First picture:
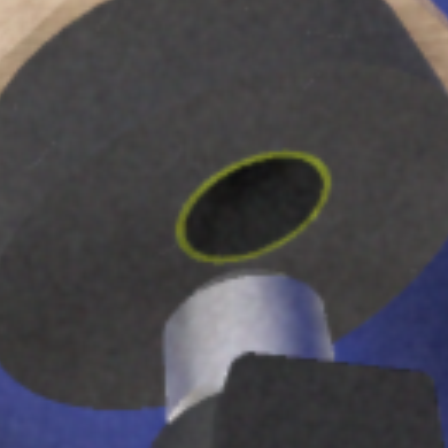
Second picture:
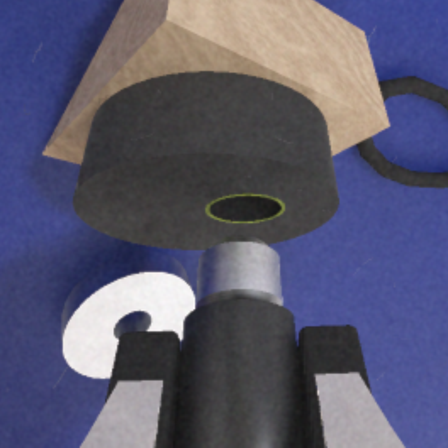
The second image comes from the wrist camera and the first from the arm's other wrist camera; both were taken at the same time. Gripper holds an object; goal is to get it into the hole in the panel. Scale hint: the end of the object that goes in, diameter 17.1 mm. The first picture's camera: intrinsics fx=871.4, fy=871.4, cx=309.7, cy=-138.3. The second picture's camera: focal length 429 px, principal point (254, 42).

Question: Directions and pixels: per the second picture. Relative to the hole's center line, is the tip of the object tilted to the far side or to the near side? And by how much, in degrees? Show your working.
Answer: If it were straight, the object would be seen about 75° from end-on
It's seen about 64° from end-on
Its tail end leans 75 - 64 = 11° to the near side, so its tip points to the far side
So: far side, 11°
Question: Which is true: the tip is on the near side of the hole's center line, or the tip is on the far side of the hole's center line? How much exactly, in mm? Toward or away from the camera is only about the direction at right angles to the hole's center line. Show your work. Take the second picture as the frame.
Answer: The second picture: tip at (238, 249), hole at (245, 209)
The first picture: tip at (241, 303), hole at (255, 208)
Let g be the gap along the axis, d the offset away from the second picture's camera, and s the offset to the right in the second picture
s ≈ -1.6 mm
In the second picture it looks 8.0 mm out along the axis: 0.94 g + 0.34 d = 8.0
In the first picture it looks -5.0 mm across the axis (right is positive): 0.91 d + 0.42 s = -5.0
Solving: g = 10.2 mm, d = -4.8 mm
So: near side, 4.8 mm
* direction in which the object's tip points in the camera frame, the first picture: [-0.20, -0.51, 0.84]
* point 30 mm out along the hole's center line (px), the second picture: (248, 364)
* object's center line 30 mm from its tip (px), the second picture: (240, 433)
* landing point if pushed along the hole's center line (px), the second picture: (238, 202)
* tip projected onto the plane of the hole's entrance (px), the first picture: (215, 224)
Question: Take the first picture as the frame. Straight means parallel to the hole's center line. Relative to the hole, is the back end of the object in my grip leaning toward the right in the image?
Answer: No
